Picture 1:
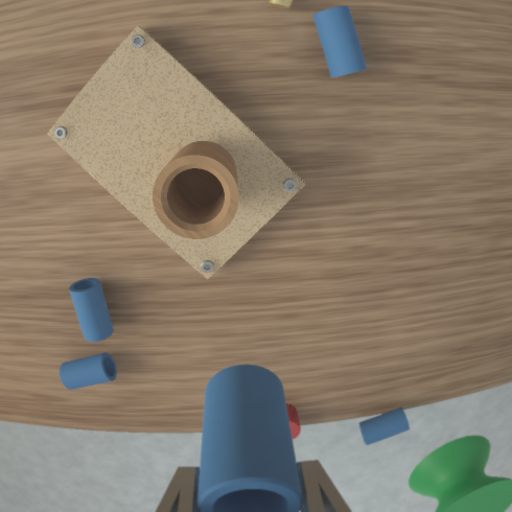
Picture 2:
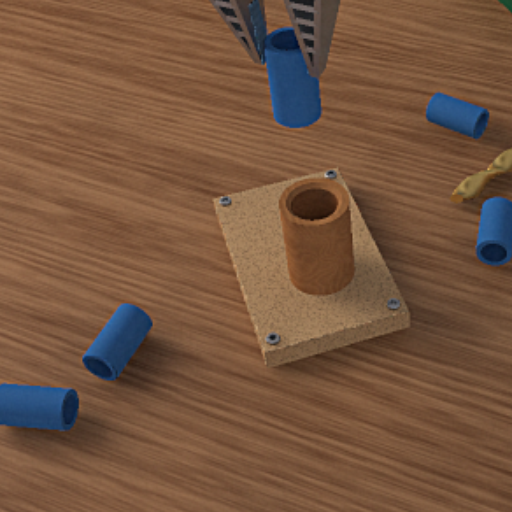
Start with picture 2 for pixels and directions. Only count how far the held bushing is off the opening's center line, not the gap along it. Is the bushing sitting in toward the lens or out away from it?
in
